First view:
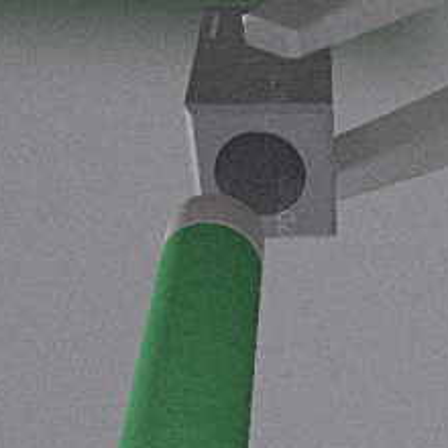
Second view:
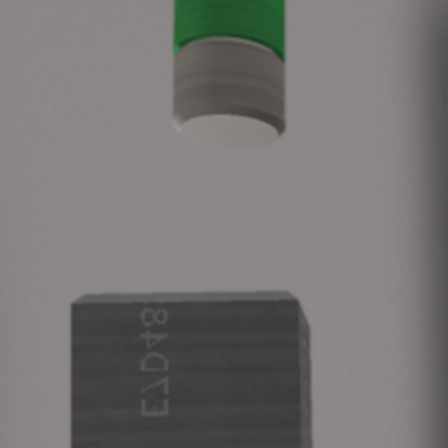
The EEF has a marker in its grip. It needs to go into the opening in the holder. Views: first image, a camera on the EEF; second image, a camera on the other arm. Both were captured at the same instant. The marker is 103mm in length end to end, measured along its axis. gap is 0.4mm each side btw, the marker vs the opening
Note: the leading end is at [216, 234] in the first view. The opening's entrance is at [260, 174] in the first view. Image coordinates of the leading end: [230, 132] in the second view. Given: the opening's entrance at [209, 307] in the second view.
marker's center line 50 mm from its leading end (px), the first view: [187, 432]
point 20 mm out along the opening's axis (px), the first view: [255, 230]
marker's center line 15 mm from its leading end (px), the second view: [230, 26]
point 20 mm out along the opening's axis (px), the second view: [207, 153]
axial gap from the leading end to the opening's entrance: 24.8 mm
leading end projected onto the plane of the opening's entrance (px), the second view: [232, 314]
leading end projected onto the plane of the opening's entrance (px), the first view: [225, 164]
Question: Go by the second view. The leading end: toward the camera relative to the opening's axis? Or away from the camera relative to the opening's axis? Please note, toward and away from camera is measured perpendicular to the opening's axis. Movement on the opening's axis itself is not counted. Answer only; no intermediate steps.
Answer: away
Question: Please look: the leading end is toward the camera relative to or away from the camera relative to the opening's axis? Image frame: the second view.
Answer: away
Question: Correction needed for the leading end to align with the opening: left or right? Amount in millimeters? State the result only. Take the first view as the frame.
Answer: right, 6.0 mm
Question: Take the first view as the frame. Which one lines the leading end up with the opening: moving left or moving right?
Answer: right
